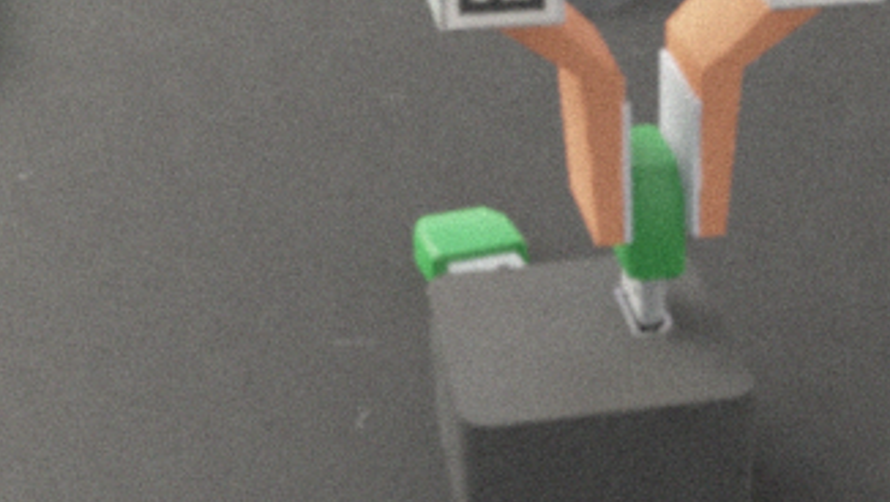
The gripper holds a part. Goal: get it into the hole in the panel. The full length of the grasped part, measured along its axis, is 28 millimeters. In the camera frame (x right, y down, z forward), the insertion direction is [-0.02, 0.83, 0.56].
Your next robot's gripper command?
It's lined up and straight, so guide it straight in.
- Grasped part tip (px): [644, 304]
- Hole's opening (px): [644, 310]
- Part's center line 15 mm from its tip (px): [644, 220]
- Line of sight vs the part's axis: 62°
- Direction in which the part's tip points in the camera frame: [-0.02, 0.83, 0.56]
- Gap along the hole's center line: 0.1 cm
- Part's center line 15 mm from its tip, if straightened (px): [644, 220]
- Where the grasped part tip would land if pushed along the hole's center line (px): [644, 309]
